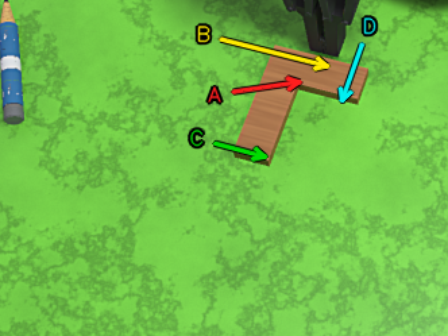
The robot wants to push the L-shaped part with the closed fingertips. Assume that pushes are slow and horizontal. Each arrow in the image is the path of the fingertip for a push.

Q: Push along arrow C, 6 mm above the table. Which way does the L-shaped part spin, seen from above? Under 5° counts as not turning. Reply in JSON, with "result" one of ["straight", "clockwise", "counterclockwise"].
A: {"result": "counterclockwise"}
